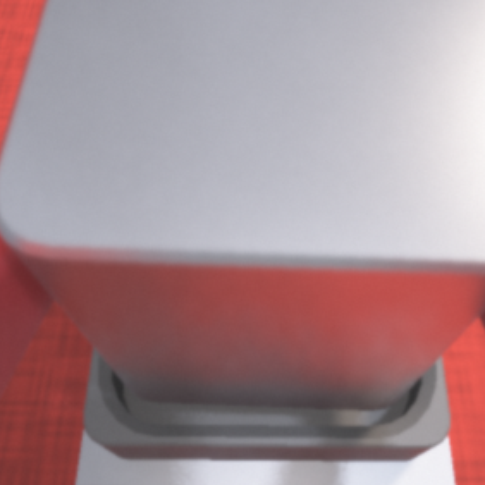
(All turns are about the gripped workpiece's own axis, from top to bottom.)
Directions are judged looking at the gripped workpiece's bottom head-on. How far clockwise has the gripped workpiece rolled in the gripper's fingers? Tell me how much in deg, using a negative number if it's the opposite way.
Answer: 0
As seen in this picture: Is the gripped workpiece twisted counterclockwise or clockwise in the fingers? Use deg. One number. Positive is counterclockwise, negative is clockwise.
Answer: 0
